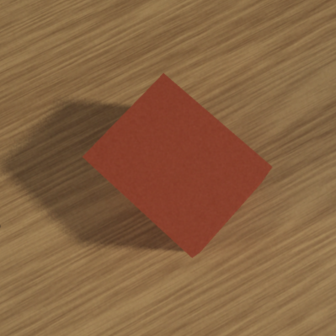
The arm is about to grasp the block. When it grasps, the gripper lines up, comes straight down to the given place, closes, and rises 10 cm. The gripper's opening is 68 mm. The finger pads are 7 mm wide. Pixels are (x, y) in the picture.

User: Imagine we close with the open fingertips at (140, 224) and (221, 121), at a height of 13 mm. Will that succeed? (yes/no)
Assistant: yes
